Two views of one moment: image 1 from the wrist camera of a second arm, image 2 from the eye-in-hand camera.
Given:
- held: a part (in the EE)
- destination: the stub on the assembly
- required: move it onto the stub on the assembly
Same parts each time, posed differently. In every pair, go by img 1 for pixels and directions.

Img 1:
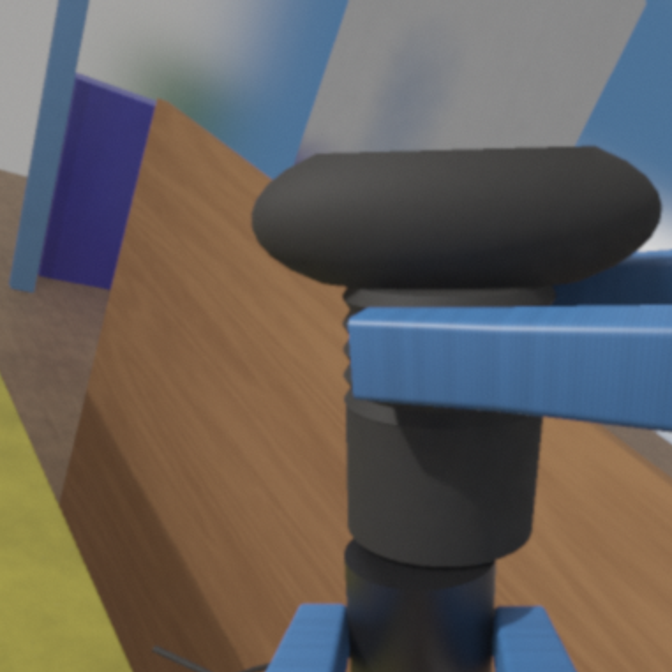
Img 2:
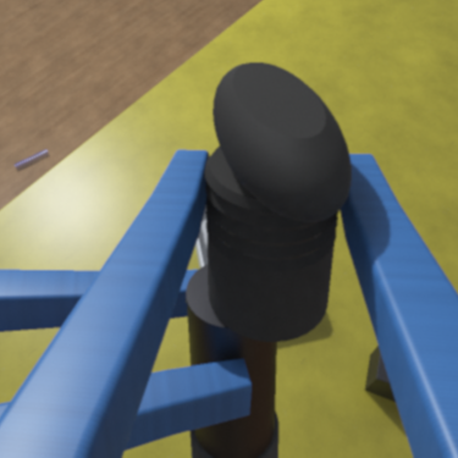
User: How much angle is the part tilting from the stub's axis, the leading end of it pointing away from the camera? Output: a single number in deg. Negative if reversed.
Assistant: 0

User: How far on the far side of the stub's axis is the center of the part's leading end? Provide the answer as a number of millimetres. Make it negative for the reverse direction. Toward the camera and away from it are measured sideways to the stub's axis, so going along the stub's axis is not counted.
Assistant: +8.5

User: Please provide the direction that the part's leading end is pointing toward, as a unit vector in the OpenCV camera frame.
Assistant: [0.02, 0.90, 0.44]

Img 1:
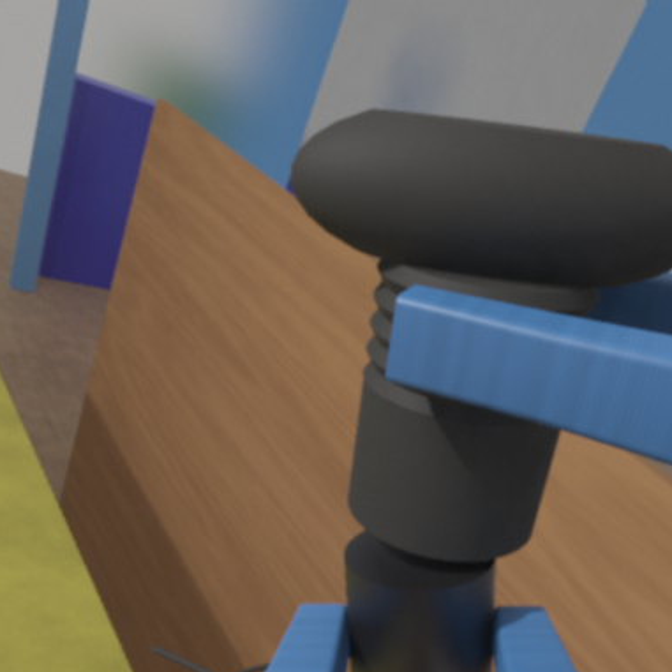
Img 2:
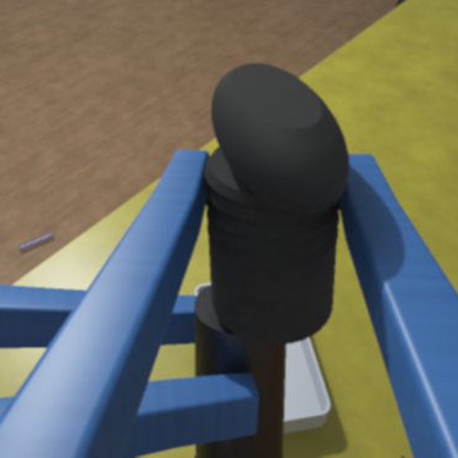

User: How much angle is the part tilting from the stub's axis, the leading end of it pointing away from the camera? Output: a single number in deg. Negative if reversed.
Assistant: +4

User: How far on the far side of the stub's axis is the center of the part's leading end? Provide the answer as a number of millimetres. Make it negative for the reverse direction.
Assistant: +7.2

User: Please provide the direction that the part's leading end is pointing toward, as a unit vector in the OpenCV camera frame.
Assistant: [-0.11, 0.85, 0.51]

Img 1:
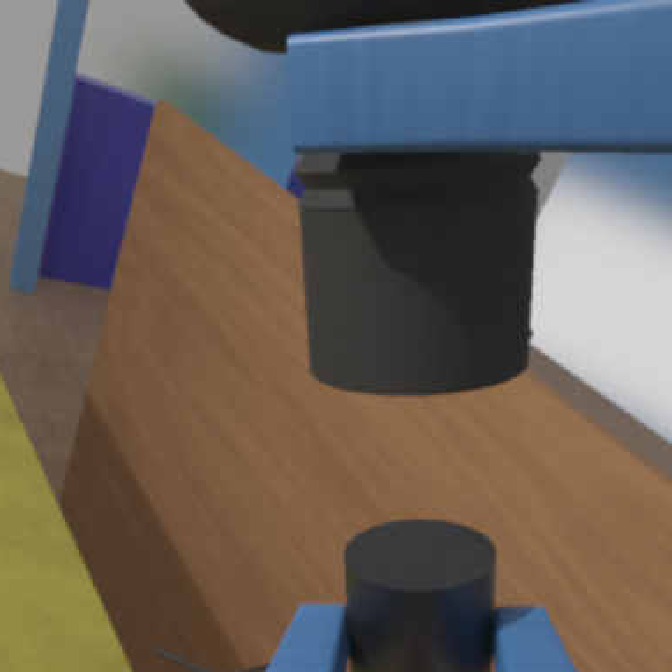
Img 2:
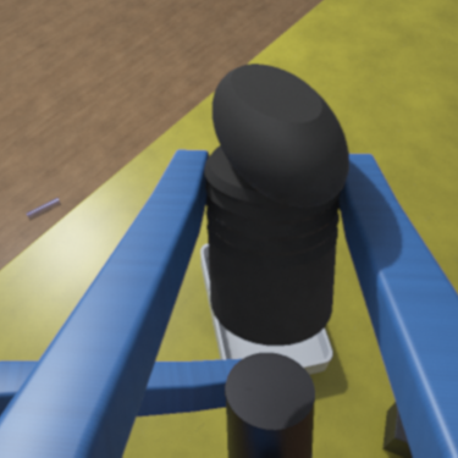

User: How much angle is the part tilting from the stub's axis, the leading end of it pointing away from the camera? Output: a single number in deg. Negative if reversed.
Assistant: 0

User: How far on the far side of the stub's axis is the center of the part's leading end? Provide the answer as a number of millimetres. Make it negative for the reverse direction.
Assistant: +0.2

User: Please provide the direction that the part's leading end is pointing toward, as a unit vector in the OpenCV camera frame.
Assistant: [0.05, 0.90, 0.44]

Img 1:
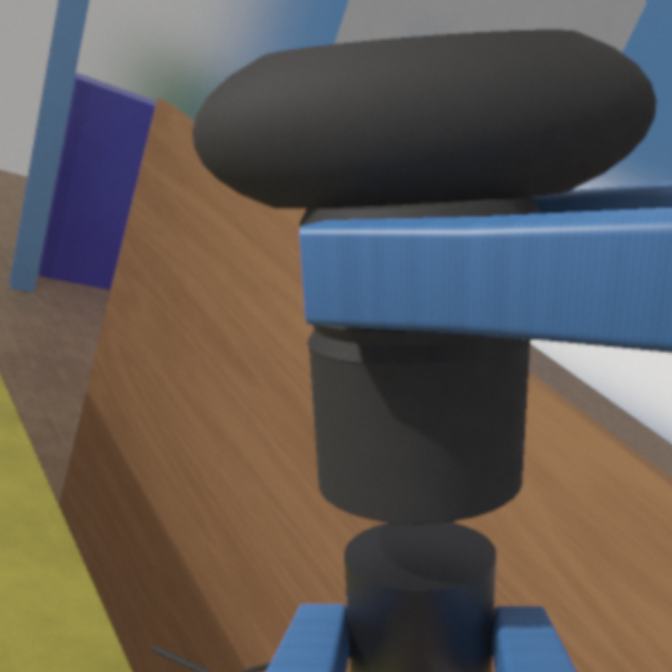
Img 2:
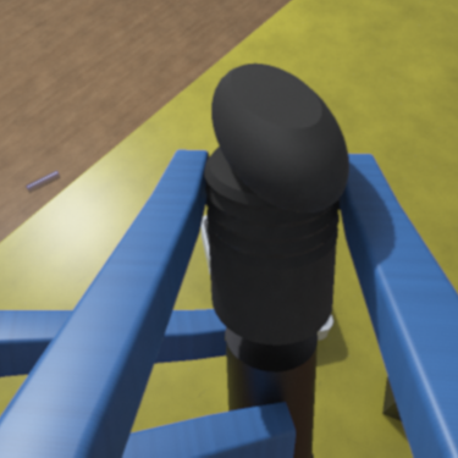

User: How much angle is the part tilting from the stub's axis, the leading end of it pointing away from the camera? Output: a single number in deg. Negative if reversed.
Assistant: 0

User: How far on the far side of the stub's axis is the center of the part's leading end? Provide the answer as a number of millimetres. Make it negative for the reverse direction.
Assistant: 0.0

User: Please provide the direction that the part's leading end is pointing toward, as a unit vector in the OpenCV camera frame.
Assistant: [0.06, 0.90, 0.44]

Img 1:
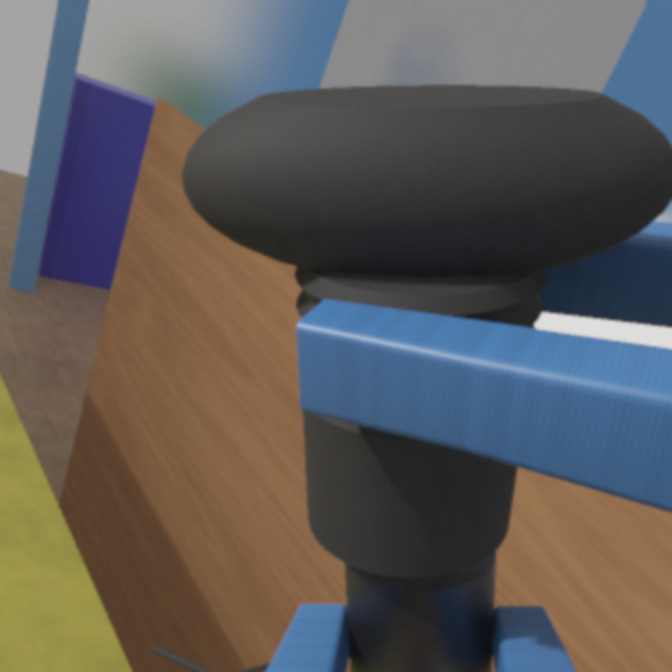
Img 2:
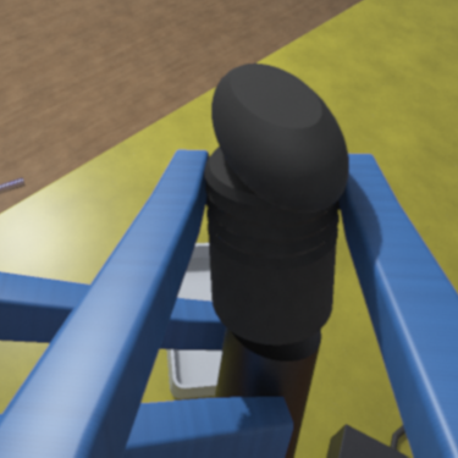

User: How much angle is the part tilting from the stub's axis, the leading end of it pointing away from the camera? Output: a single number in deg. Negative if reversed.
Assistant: +10

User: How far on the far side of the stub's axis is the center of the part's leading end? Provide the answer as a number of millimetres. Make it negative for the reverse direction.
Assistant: -1.4

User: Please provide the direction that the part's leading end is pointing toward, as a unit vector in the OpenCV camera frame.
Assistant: [0.02, 0.80, 0.60]
